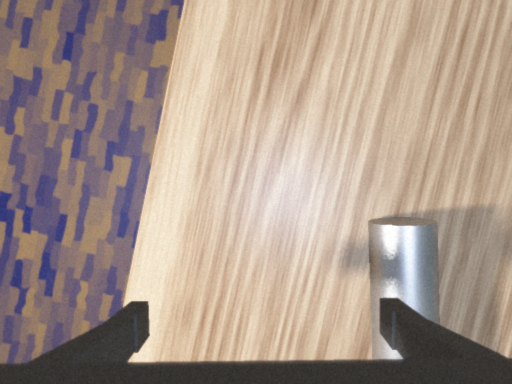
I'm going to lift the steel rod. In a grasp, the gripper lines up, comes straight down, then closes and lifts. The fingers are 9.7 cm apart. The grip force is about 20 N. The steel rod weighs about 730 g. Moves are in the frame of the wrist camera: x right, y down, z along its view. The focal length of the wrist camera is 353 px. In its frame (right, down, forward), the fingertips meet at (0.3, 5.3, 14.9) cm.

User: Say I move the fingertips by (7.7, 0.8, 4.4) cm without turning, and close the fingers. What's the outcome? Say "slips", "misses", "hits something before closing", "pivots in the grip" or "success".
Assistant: slips

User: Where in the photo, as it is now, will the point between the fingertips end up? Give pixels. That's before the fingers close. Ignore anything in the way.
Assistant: (402, 302)

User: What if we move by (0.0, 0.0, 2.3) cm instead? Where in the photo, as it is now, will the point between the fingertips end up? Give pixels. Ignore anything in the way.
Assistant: (262, 300)

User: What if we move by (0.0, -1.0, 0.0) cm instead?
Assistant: (263, 292)

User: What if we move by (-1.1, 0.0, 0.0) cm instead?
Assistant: (237, 316)

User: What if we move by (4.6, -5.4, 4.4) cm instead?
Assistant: (346, 189)
